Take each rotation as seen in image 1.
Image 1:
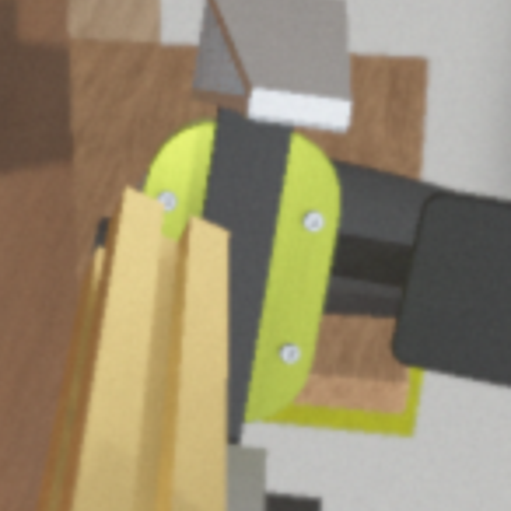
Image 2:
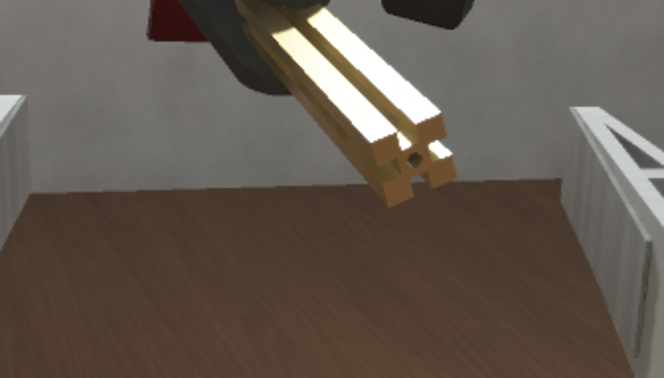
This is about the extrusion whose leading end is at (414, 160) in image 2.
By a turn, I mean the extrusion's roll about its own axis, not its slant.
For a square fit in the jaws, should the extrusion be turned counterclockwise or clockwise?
counterclockwise
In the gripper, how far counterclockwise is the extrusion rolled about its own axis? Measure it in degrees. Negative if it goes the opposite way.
-24
